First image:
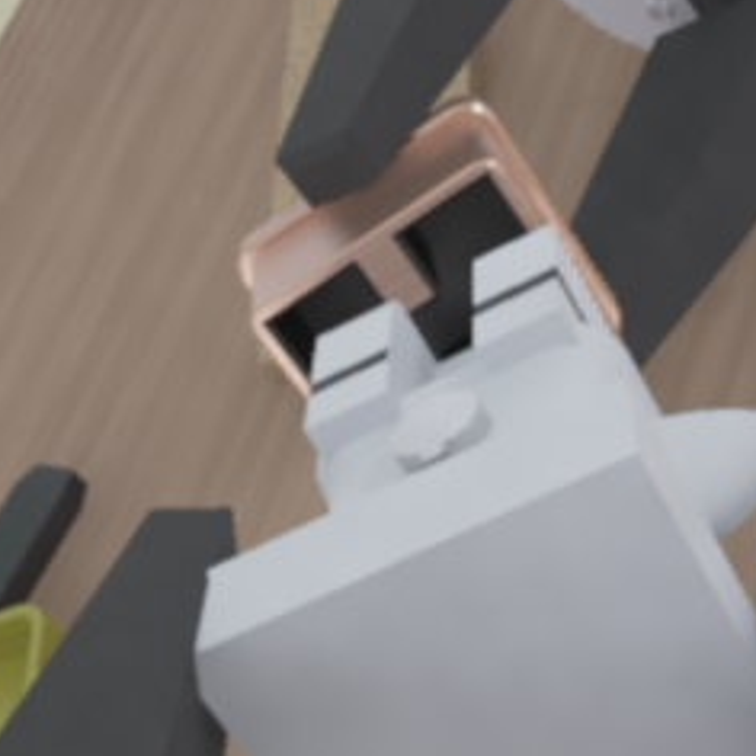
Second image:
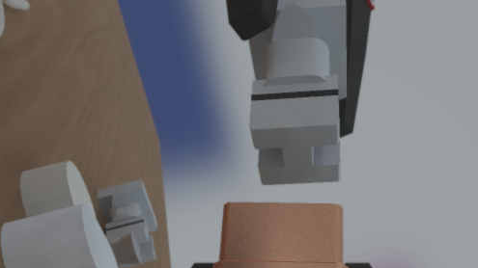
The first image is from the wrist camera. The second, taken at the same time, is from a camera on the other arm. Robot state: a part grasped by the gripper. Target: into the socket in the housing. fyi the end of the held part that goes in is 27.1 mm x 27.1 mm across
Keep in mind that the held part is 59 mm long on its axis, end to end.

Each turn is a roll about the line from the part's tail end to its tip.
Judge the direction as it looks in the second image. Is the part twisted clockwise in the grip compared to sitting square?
yes
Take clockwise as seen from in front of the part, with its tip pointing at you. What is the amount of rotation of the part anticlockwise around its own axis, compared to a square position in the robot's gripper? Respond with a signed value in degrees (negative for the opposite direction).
-26.4
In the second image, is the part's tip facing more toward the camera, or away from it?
toward
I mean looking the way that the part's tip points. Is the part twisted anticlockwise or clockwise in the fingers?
anticlockwise
